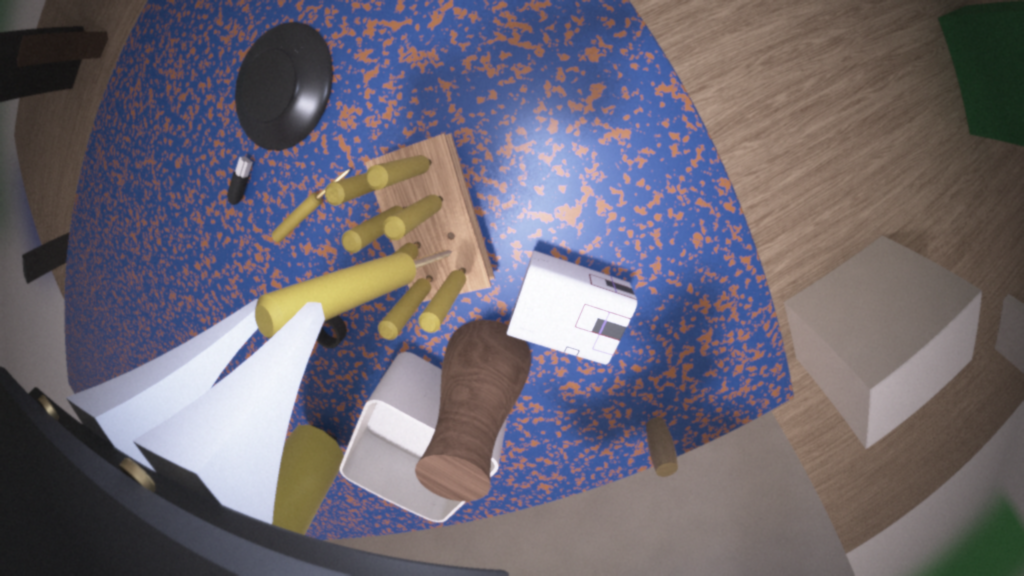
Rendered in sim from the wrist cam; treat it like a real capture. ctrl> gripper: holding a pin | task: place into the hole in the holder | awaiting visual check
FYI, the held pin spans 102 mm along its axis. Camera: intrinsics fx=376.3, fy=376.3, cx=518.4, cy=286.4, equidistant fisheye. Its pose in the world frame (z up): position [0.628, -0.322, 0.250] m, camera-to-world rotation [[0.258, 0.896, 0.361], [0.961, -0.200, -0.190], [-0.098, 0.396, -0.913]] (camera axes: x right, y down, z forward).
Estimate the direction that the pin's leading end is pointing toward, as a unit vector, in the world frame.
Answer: [0.20, 0.14, -0.97]
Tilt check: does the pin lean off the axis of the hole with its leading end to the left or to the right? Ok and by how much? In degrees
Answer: Right, 11 deg
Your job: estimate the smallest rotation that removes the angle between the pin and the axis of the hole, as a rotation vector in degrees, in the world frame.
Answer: [-8, 11, 0]
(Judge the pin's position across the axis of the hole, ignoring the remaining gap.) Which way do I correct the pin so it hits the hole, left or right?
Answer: left
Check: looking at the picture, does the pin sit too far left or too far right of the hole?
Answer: Too far right
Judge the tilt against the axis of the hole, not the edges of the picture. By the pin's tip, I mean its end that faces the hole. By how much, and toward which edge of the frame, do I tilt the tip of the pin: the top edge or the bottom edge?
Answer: 9° toward the top edge
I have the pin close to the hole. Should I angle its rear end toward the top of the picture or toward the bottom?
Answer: Bottom
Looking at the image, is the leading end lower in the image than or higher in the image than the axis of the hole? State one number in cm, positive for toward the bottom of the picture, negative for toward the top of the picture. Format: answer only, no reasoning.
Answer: -1.4
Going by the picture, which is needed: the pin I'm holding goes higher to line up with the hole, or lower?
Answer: lower
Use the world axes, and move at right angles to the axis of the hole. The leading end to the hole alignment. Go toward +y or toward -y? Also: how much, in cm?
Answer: -y, 2.5 cm
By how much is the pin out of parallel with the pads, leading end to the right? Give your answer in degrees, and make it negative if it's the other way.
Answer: 15
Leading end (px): [451, 251]
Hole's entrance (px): [451, 236]
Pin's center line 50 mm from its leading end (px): [387, 274]
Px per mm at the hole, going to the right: 1.4
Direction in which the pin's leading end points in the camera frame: [0.28, -0.23, 0.93]
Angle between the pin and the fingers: 19 deg
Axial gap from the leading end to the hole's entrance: 7.5 cm
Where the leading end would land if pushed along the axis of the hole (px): [482, 215]
